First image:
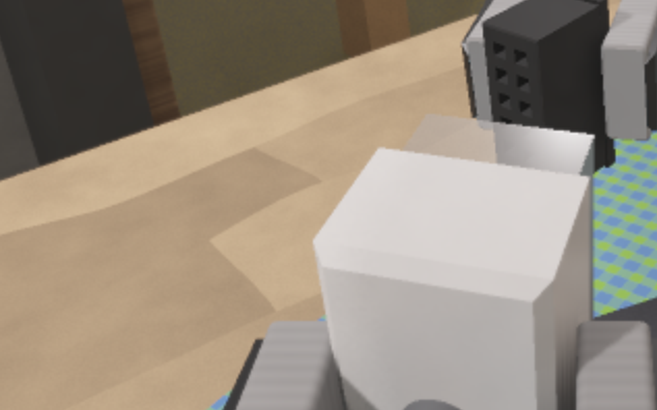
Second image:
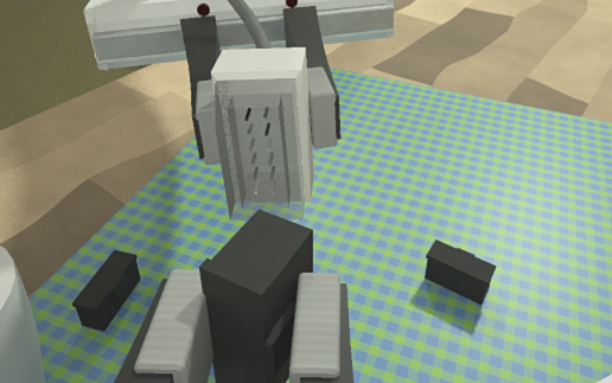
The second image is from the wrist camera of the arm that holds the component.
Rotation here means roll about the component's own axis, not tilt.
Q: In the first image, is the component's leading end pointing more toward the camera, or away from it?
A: Toward
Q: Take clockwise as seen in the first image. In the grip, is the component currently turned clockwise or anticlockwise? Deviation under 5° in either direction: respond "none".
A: none
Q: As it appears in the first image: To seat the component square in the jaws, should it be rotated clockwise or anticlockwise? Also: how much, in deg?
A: 1° anticlockwise
